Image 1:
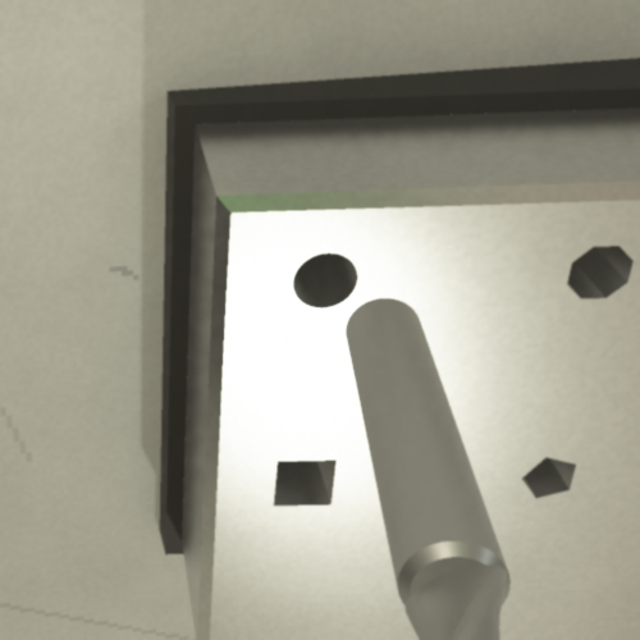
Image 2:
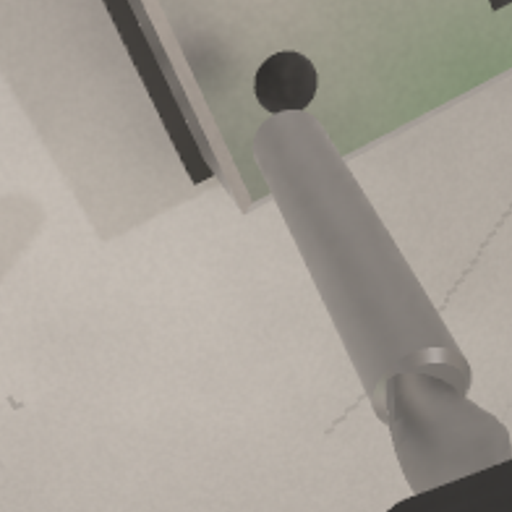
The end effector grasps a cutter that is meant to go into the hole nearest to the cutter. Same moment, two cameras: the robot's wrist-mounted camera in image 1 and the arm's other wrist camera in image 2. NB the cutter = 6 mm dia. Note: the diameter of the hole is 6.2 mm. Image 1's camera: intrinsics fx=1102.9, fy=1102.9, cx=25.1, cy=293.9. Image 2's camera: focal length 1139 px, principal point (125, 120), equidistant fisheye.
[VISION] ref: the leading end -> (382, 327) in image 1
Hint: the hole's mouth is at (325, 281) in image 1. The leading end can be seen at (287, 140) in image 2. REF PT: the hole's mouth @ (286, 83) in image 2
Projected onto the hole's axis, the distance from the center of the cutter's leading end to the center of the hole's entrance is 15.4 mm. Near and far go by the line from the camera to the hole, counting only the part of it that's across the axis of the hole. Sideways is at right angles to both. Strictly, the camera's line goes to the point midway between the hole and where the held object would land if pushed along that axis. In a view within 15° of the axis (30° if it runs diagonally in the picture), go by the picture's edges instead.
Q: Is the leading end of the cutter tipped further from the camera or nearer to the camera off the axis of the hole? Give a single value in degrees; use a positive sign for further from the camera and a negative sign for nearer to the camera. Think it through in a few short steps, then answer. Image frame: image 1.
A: If it were straight, the cutter would be seen about 35° from end-on
It's seen about 27° from end-on
Its back end leans 35 - 27 = 8° nearer to the camera, so its leading end points further from the camera
Final answer: 8
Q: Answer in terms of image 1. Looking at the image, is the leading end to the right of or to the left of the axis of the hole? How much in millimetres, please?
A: Right, 2.8 mm
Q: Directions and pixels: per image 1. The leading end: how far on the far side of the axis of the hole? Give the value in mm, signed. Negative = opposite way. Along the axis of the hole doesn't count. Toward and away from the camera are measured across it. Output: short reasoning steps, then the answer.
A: Image 1: leading end at (382, 327), hole at (325, 281)
Image 2: leading end at (287, 140), hole at (286, 83)
Let g be the gap along the axis, d the offset away from image 1's camera, and s the offset to the right in image 1
s ≈ 2.8 mm
In image 1 it looks 5.3 mm out along the axis: 0.53 g + 0.85 d - 0.02 s = 5.3
In image 2 it looks 3.4 mm across the axis (down is positive): -1.0 d + 0.02 s = 3.4
Solving: g = 15.5 mm, d = -3.3 mm
Final answer: -3.3
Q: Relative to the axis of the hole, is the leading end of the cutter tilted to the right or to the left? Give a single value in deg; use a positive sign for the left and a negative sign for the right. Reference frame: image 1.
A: -5
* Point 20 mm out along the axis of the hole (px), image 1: (377, 403)
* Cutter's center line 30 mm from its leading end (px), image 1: (445, 557)
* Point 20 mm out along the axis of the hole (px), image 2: (357, 143)
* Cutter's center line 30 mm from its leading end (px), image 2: (409, 365)
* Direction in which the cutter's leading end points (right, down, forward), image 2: [-0.12, -0.42, 0.90]
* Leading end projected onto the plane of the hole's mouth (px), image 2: (241, 94)
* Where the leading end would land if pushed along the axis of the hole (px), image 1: (340, 241)
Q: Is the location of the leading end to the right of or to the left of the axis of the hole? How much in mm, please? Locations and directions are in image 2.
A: Left, 4.3 mm
